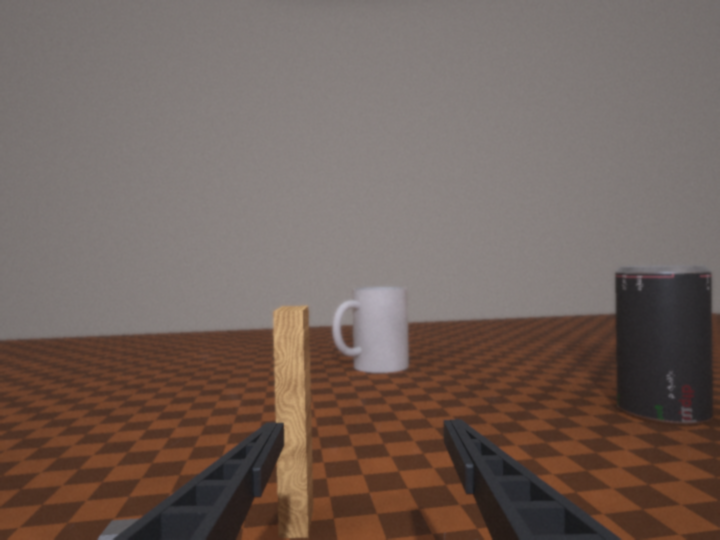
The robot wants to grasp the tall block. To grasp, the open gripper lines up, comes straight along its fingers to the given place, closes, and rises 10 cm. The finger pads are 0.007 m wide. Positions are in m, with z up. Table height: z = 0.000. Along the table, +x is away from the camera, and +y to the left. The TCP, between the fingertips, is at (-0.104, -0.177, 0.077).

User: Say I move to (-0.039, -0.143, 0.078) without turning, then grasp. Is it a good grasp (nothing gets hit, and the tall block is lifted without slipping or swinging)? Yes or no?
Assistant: No

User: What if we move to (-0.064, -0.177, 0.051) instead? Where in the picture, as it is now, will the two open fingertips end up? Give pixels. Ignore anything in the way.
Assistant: (302, 459) and (426, 457)

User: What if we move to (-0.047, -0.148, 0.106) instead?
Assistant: (238, 320) and (352, 318)

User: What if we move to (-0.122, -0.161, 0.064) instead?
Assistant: (215, 504) and (395, 502)

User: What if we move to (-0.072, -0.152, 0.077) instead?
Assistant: (232, 404) and (362, 401)

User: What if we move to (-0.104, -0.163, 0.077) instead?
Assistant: (238, 434) and (397, 432)

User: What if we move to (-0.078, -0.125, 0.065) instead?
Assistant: (156, 443) and (289, 440)

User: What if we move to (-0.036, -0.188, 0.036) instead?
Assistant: (333, 466) and (441, 464)

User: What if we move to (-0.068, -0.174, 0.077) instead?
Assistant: (292, 399) and (419, 397)
